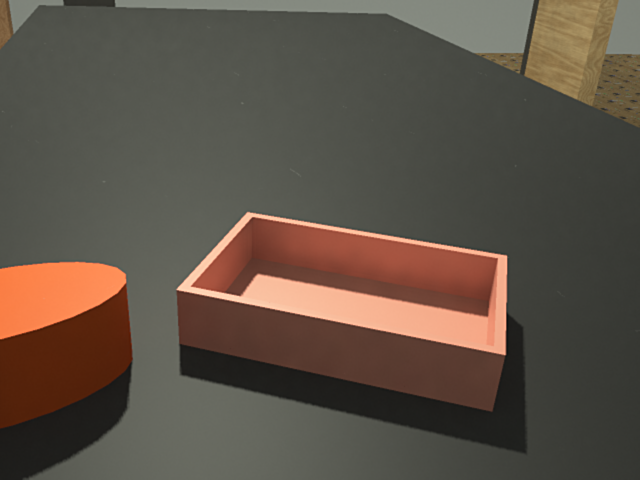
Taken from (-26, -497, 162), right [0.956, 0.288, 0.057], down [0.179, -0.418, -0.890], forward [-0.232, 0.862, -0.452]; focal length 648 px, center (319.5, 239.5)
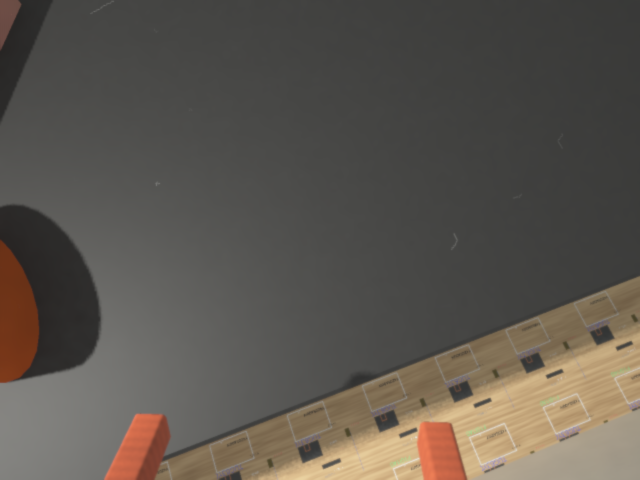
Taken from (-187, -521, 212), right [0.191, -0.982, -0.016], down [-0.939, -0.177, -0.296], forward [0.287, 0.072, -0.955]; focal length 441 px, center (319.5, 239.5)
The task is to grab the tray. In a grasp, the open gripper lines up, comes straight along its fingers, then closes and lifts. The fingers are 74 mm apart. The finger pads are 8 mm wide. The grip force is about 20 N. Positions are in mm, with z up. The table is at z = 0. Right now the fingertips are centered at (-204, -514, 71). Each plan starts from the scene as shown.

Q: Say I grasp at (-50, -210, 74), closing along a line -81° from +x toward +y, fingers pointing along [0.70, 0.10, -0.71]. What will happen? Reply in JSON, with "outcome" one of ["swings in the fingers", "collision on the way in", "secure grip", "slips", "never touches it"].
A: {"outcome": "never touches it"}

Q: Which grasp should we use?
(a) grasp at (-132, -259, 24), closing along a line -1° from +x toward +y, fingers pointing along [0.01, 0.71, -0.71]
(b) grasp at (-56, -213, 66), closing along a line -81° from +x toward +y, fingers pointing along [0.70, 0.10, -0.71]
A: (a)

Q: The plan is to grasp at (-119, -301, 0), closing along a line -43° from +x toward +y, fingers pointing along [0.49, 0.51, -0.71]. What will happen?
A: A finger hits the table on the way in.
